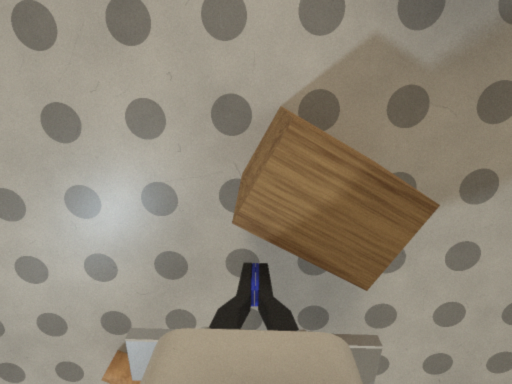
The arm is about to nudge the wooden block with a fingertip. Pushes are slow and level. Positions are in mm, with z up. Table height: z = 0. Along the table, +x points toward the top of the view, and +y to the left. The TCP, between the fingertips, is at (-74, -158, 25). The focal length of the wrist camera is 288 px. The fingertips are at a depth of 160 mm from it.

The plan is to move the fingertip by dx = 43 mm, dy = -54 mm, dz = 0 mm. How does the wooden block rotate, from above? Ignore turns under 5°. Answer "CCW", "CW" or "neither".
CCW
